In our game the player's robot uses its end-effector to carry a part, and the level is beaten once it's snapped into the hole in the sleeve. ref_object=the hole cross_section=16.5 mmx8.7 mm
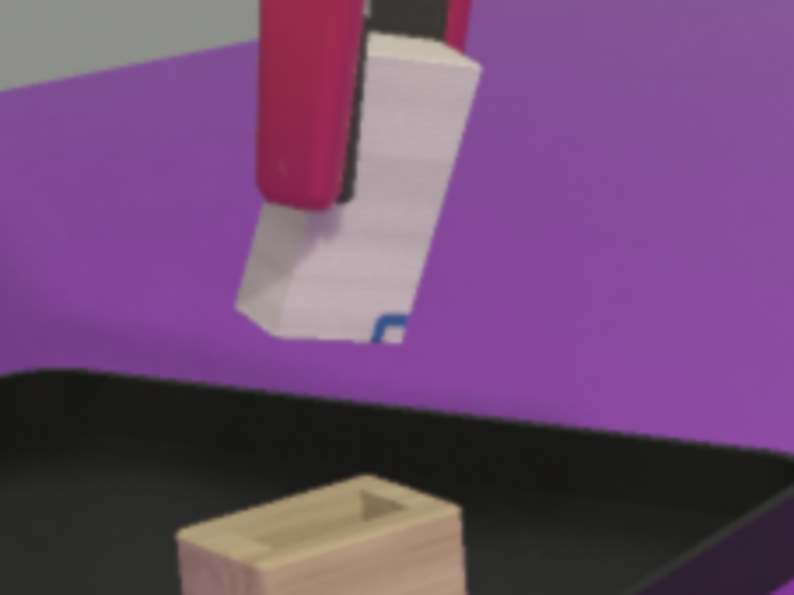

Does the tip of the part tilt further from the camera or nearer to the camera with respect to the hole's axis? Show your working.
If it were straight, the part would be seen about 75° from end-on
It's seen about 73° from end-on
Its rear end leans 75 - 73 = 2° nearer to the camera, so its tip points further from the camera
Answer: further

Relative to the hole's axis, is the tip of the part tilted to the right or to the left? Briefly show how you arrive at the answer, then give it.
Tip at (317, 326)
20 mm back along its center line: (373, 131)
If it were straight, that would be at (300, 123)
The difference has a component of 72.1 px to the right
At about 10.57 px/mm, that's 72.1 / 10.57 = 6.8 mm
Its rear end leans asin(6.8 / 20) = 20° that way, so its tip points to the left
Answer: left

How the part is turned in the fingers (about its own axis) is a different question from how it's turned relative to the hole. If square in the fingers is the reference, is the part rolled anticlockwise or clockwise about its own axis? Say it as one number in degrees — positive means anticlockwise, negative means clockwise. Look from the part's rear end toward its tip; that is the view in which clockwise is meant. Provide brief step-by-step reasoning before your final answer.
Across its tip, its midline runs from (254, 323) to (379, 330)
Square in the fingers, that would run from (284, 339) to (349, 314)
So it's rolled about 30° clockwise
Answer: -30

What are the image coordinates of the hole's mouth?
(318, 518)

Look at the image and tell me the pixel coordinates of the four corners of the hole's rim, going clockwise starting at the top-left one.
(224, 529), (360, 489), (411, 507), (274, 549)

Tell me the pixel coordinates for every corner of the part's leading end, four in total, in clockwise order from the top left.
(234, 308), (358, 315), (400, 344), (274, 338)

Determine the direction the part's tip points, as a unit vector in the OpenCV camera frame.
[-0.27, 0.91, 0.31]

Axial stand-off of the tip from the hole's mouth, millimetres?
19.5 mm

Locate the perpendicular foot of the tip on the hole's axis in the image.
(301, 326)

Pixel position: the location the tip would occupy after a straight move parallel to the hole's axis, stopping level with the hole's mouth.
(334, 518)
